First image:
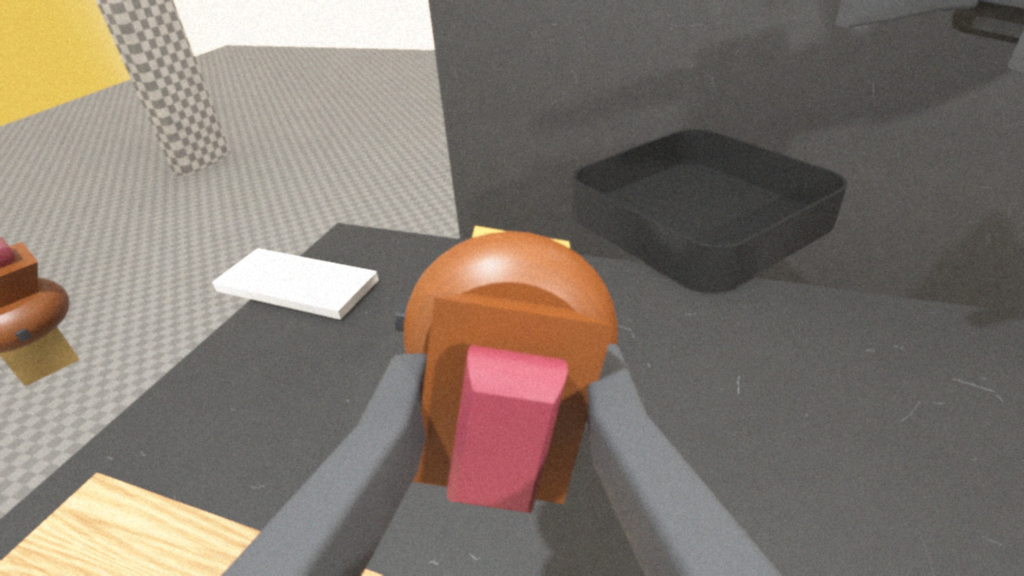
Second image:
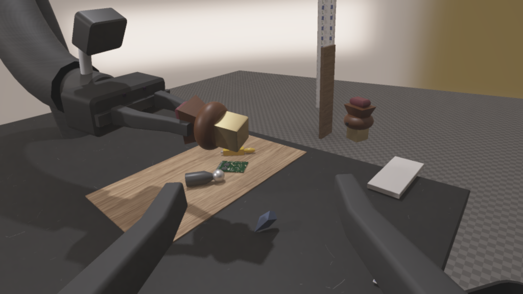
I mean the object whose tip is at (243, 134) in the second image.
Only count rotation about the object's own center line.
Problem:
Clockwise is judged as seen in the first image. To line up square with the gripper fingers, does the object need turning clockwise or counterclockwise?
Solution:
Counterclockwise
